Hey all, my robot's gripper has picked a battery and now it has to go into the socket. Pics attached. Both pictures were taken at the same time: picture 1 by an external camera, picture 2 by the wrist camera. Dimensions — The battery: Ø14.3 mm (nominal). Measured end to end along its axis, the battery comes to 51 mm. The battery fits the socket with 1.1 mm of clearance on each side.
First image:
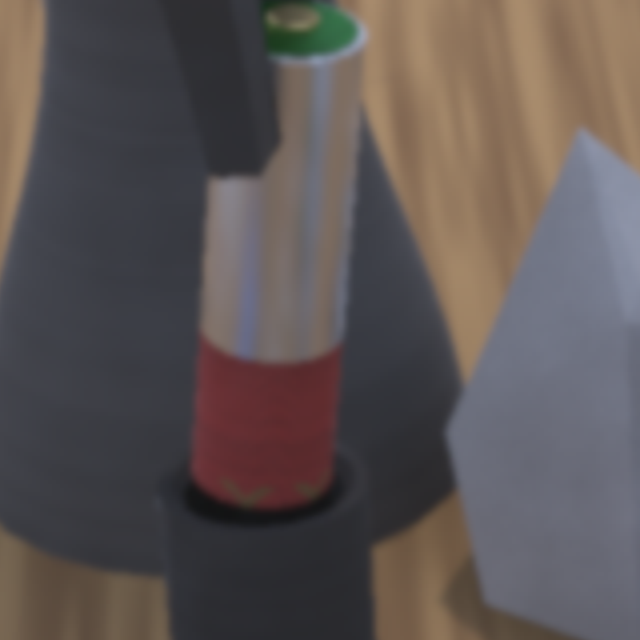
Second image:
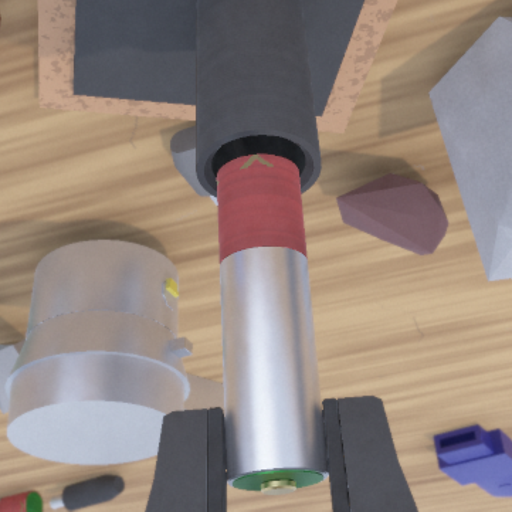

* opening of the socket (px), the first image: (263, 481)
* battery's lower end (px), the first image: (261, 474)
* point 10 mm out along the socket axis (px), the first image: (257, 395)
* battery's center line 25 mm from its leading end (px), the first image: (276, 258)
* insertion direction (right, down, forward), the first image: [0.07, 0.85, 0.52]
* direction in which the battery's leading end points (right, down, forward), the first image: [-0.04, 0.84, 0.54]
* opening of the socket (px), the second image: (259, 170)
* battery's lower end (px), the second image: (257, 174)
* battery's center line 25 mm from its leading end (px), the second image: (266, 311)
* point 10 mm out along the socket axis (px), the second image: (262, 218)
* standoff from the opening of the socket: 0.0009 m
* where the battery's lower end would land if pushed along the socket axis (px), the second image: (257, 170)
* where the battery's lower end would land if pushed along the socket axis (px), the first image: (262, 482)

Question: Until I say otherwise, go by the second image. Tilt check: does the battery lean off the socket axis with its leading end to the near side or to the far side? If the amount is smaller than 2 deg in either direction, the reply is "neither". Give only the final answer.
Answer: near side
